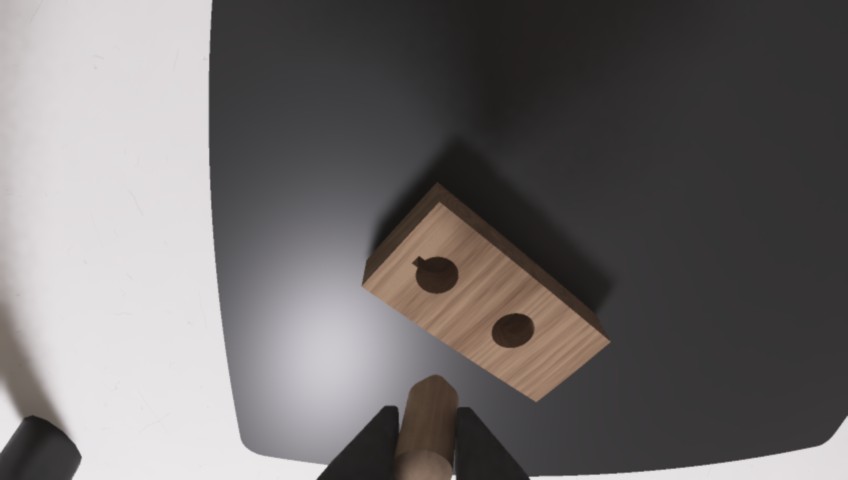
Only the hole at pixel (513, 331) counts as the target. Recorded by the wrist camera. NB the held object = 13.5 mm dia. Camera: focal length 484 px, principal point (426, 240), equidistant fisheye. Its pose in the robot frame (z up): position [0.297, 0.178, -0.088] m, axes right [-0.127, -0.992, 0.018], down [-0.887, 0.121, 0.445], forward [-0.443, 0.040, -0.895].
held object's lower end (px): (435, 382)
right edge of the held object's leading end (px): (445, 381)
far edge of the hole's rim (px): (515, 347)
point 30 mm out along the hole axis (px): (528, 389)
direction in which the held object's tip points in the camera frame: [0.10, -0.31, 0.95]
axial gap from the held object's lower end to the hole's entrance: 36.1 mm
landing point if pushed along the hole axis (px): (432, 310)
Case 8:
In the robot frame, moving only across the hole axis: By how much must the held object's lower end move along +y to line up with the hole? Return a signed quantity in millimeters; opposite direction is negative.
-27.5
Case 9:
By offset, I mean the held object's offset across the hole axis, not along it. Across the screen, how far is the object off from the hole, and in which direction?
26.6 mm to the left
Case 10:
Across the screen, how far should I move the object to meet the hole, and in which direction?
26.6 mm to the right
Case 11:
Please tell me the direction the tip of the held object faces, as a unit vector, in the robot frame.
[-0.16, -0.10, -0.98]
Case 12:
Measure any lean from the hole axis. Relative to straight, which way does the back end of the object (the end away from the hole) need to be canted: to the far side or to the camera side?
Far side
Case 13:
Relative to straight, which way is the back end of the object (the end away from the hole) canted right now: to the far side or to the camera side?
Camera side
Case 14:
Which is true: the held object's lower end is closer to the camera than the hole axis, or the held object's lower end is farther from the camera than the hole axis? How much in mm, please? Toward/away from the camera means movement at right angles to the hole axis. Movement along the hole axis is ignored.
15.2 mm closer
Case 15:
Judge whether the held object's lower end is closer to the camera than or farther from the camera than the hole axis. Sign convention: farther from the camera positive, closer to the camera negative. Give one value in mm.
-15.2
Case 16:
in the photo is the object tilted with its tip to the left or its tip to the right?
right
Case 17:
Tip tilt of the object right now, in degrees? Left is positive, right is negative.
-5°
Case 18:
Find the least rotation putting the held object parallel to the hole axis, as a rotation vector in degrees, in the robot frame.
[6, -9, 0]
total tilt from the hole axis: 11 deg
